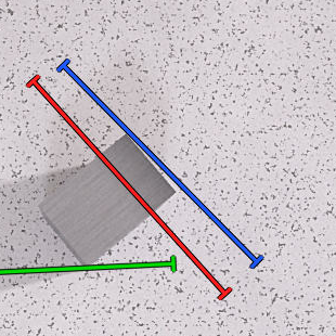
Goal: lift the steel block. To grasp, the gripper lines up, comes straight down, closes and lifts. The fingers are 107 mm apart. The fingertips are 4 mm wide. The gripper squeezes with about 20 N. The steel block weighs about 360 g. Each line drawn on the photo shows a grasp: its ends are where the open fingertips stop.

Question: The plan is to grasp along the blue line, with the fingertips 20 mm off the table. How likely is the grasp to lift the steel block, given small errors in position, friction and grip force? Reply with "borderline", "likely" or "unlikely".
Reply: unlikely
